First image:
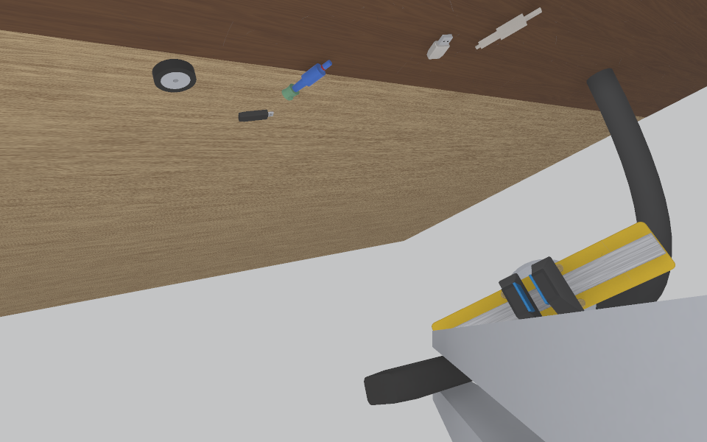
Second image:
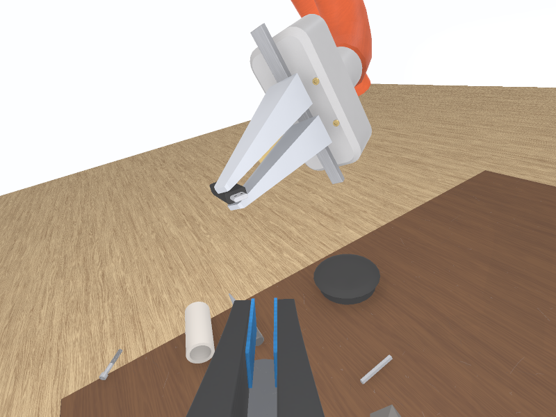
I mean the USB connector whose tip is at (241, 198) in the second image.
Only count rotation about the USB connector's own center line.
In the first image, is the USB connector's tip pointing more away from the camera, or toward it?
away
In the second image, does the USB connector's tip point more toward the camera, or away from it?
toward
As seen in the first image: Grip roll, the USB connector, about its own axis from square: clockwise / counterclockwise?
counterclockwise
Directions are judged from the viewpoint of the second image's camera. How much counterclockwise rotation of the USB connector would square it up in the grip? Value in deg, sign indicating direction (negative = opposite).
+18
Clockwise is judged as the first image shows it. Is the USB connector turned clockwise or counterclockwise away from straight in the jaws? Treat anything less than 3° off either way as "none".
counterclockwise
